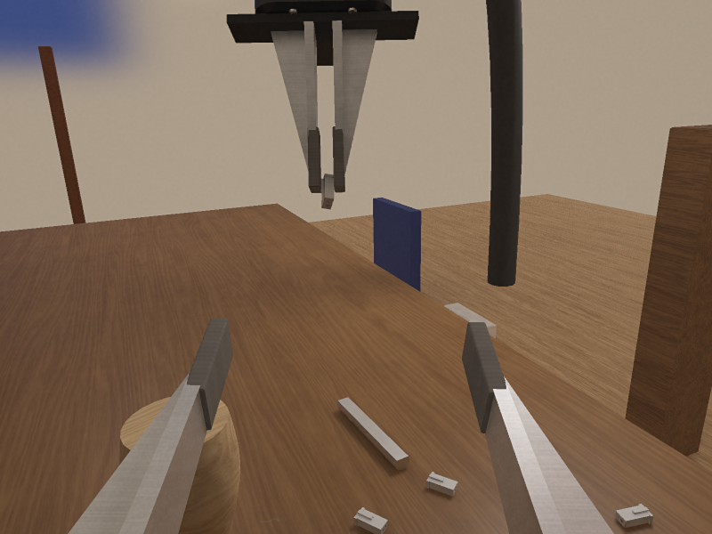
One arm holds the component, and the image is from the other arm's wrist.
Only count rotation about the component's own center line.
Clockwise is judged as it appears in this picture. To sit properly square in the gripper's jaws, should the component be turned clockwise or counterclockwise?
Counterclockwise
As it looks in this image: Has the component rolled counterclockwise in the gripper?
No
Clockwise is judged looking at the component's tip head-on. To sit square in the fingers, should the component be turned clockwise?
No
